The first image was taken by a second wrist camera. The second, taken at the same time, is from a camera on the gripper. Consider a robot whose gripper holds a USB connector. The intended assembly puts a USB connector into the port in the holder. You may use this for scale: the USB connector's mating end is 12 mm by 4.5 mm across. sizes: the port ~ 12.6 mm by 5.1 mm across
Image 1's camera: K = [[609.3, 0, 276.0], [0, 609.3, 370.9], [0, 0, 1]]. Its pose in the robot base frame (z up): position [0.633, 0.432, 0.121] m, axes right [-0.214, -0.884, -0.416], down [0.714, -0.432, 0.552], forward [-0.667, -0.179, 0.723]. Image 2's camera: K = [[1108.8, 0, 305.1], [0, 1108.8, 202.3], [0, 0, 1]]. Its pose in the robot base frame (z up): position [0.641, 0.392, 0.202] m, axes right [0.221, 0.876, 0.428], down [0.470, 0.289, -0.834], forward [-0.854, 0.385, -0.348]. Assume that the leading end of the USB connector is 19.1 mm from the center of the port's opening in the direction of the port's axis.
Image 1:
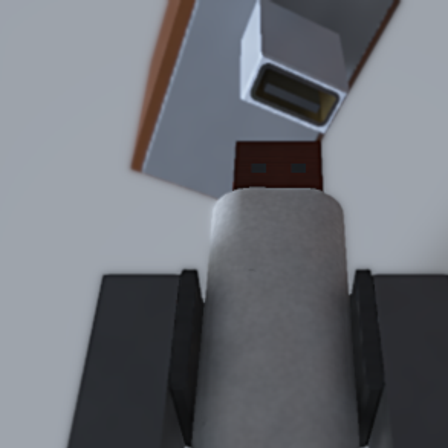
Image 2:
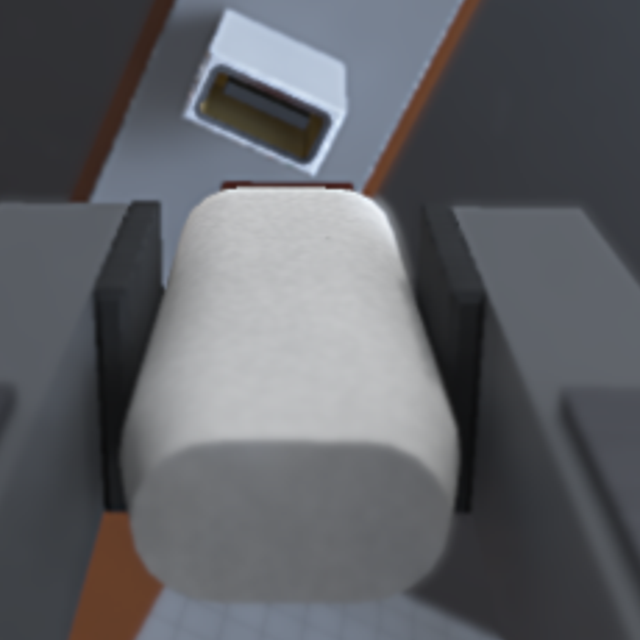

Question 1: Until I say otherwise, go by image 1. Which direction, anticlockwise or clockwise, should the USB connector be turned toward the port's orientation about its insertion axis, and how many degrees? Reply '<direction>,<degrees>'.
clockwise,24.6
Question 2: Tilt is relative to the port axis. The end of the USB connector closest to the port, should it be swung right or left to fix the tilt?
It should be swung left.
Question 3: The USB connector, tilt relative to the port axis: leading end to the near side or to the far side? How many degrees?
5.9° to the near side
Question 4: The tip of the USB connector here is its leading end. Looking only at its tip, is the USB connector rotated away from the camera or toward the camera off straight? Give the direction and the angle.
Toward the camera, 5.9°
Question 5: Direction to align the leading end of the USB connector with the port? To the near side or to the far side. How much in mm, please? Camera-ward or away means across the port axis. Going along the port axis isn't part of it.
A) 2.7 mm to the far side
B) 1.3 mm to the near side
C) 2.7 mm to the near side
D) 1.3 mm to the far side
A
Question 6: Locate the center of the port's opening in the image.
[295, 96]
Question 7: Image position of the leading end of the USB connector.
[278, 152]
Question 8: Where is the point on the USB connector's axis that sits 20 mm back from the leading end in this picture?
[277, 262]
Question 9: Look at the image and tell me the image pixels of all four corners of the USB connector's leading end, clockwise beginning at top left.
[235, 139], [322, 139], [320, 165], [237, 165]
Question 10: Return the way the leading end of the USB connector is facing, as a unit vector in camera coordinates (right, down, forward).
[0.01, -0.86, 0.51]
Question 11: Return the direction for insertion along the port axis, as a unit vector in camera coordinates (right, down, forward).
[-0.03, -0.80, 0.60]
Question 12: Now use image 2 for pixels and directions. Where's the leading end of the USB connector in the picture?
[287, 204]
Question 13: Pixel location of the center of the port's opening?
[263, 115]
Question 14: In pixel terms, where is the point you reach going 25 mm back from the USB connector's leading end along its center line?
[288, 304]
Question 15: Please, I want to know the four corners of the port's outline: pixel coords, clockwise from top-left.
[218, 69], [326, 119], [306, 160], [199, 111]
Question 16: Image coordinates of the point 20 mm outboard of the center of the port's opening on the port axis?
[250, 183]
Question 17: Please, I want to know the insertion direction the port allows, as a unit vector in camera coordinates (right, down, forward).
[0.02, -0.38, 0.93]
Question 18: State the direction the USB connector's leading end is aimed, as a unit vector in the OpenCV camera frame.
[-0.02, -0.28, 0.96]
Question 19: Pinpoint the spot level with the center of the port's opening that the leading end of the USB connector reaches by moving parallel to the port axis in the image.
[293, 137]
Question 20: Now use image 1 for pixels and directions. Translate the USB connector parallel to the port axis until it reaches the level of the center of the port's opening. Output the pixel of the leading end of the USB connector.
[275, 82]
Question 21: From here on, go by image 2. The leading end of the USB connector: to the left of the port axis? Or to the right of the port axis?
Right
